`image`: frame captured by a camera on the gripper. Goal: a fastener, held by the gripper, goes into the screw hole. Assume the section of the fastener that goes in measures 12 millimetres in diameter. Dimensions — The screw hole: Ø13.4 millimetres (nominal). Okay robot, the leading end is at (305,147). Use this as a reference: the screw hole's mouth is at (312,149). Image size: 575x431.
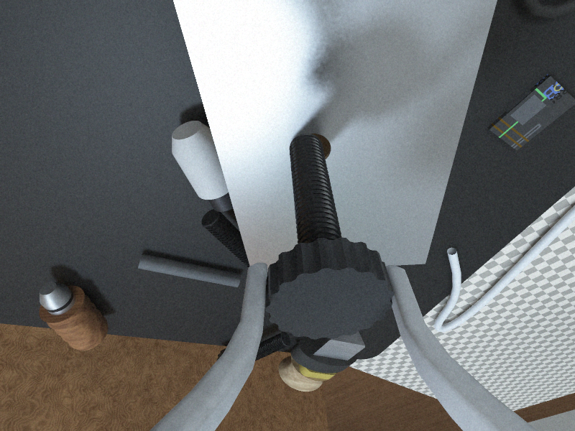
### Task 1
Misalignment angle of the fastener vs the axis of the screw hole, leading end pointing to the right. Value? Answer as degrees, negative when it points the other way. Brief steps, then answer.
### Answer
Leading end at (305,147)
50 mm back along its center line: (321,254)
If it were straight, that would be at (309,258)
The difference has a component of 12.3 px to the right
At about 3.9 px/mm, that's 12.3 / 3.9 = 3.2 mm
Its tail end leans asin(3.2 / 50) = 4° that way, so its leading end points to the left
Final answer: -4
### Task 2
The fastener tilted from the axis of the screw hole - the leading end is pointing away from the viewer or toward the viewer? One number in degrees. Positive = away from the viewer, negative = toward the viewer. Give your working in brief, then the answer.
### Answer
Leading end at (305,147)
50 mm back along its center line: (321,254)
If it were straight, that would be at (309,258)
The difference has a component of 3.2 px toward the viewer
At about 2.43 px/mm, that's 3.2 / 2.43 = 1.3 mm
Its tail end leans asin(1.3 / 50) = 1° that way, so its leading end points away from the viewer
Final answer: +1
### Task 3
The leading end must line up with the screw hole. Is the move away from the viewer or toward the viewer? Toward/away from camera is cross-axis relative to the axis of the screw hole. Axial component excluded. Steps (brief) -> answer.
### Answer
Leading end at (305,147), screw hole at (312,149)
Gap along the axis ≈ 0.5 mm
Pushed straight in, it lands at (305,146)
Its miss has a component of 3.7 px toward the viewer
Scale that way ≈ 2.33 px/mm
Offset = 3.7 / 2.33 = 1.6 mm
Final answer: away
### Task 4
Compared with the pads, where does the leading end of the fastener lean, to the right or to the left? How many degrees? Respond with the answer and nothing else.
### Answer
3° left
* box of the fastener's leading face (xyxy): [289, 132, 321, 160]
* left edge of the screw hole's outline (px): (293,150)
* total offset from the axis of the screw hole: 2.8 mm
